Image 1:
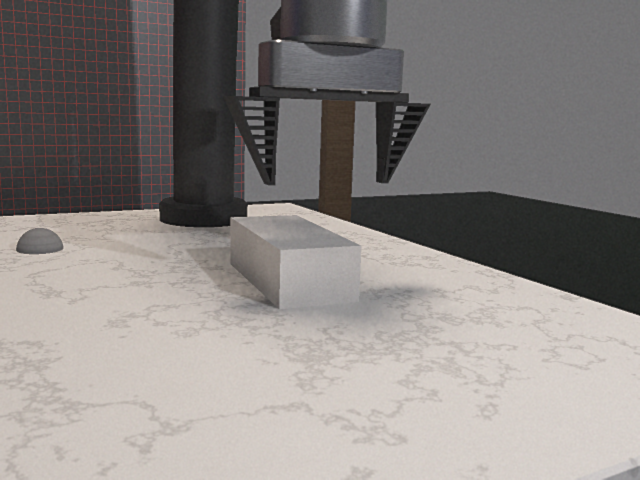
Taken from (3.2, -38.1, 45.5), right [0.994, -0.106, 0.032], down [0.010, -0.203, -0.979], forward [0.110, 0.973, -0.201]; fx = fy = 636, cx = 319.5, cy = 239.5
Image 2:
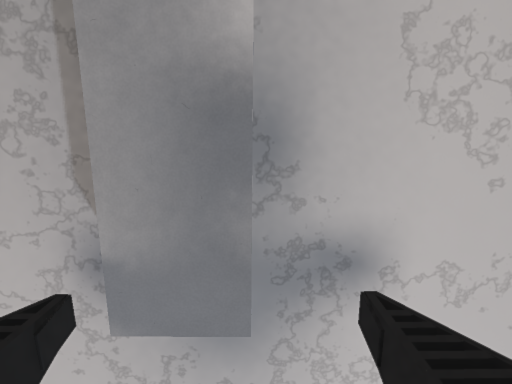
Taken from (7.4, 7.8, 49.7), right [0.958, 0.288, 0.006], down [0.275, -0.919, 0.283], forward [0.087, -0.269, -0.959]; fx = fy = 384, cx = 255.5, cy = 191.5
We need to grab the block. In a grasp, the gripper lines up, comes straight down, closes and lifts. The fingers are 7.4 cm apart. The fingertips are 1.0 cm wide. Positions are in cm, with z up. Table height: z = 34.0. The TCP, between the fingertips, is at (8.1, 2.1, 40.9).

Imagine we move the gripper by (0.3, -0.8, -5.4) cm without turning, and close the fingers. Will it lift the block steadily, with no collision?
No.

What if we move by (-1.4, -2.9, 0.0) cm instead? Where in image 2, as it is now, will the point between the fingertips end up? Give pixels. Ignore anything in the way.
(139, 383)

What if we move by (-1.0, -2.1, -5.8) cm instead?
(194, 264)

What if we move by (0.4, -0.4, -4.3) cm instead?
(234, 252)

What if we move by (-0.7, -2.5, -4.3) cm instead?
(193, 295)

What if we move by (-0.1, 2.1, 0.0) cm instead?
(235, 234)

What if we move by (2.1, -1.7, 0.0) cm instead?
(275, 378)
